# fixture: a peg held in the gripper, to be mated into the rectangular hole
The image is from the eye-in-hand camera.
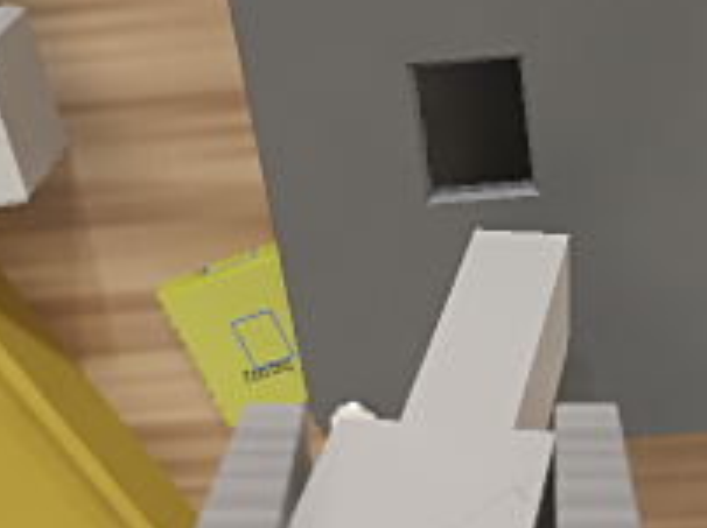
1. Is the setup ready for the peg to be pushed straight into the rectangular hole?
No. Tilt the peg's rear end 5° to the right and 2° nearer to the camera, pivoting on its tip. Turn it 6° anticlockwise, as seen from its rear end. Shift the peg 7.9 mm to the left and 12.6 mm nearer to the camera. Then slide it straight in.

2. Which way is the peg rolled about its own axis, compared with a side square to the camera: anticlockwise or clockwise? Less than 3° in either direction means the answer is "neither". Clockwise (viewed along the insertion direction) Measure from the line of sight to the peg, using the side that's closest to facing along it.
Anticlockwise

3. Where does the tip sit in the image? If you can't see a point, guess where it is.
(523, 285)

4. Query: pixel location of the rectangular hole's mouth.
(474, 130)

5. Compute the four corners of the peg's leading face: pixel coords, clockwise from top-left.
(484, 233), (562, 238), (561, 336), (486, 331)

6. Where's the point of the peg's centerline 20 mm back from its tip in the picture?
(494, 375)

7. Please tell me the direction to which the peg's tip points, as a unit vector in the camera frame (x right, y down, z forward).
[0.14, -0.55, 0.82]

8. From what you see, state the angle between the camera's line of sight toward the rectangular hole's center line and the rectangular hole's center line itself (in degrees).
21

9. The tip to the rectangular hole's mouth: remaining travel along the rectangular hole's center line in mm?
10.6 mm

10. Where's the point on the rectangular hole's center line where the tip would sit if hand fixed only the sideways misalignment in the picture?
(467, 166)

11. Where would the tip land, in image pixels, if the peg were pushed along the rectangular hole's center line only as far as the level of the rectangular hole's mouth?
(527, 246)
